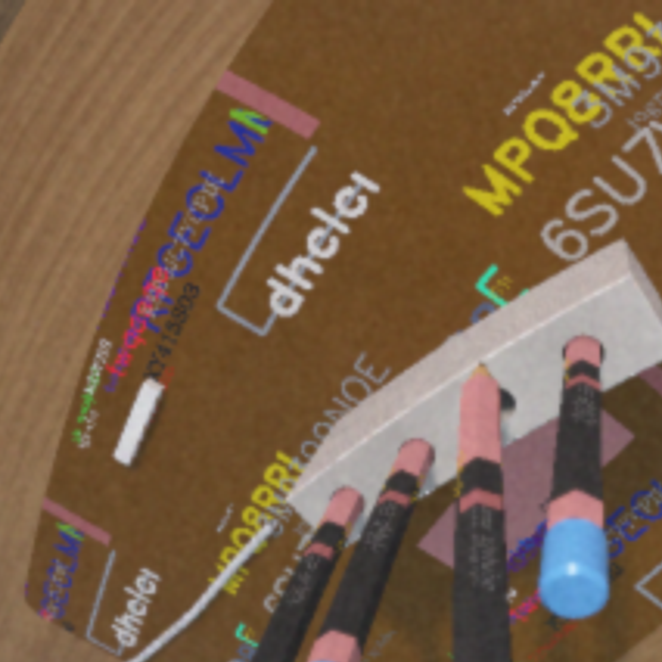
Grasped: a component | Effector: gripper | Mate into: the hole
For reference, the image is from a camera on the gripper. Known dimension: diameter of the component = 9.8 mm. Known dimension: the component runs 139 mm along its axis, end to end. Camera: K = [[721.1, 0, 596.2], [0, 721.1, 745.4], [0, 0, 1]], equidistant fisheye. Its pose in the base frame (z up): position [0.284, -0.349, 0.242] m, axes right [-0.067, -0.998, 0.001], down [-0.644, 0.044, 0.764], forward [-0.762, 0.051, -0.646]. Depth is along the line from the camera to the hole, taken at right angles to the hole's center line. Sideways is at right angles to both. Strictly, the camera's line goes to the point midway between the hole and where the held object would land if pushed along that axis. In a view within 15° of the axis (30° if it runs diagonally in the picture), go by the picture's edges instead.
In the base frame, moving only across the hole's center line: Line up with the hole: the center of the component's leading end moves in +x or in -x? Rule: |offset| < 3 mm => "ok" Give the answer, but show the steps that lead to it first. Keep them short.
Move right ≈ 7.2 mm, along [-0.44, -0.90, 0.00]
Move away from the camera ≈ 13.0 mm, along [-0.90, 0.44, 0.00]
x: 7.2 × -0.44 + 13.0 × -0.9 = -14.9 mm
So: -x

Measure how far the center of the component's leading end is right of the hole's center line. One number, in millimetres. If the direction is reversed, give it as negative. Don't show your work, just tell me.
-7.2

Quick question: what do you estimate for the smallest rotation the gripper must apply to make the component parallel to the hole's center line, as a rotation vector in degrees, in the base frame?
[-6, 7, 0]

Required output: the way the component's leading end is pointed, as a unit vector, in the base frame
[0.12, 0.11, -0.99]

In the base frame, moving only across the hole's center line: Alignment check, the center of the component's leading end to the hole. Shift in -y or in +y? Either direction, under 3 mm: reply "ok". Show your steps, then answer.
Move right ≈ 7.2 mm, along [-0.44, -0.90, 0.00]
Move away from the camera ≈ 13.0 mm, along [-0.90, 0.44, 0.00]
y: 7.2 × -0.9 + 13.0 × 0.44 = -0.8 mm
So: ok

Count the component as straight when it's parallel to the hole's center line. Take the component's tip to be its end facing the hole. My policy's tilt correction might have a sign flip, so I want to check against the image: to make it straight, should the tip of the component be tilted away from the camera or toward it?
The tip should be tilted away from the camera.

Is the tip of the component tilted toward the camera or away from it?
toward

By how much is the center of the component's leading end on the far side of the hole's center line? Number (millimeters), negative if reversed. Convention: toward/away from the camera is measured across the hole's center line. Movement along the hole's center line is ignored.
-13.0

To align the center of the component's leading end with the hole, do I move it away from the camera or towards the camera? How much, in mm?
Away, 13.0 mm

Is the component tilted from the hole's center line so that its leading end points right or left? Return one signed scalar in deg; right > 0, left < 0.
-9

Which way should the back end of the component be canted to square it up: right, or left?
It should be canted left.

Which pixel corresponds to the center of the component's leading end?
(481, 363)

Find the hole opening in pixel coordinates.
(495, 404)

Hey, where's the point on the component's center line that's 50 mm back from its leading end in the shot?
(480, 469)

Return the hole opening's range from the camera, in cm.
20.1 cm

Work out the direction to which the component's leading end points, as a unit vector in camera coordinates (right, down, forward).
[-0.12, -0.82, 0.55]

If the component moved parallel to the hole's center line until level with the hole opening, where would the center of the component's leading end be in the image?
(484, 355)
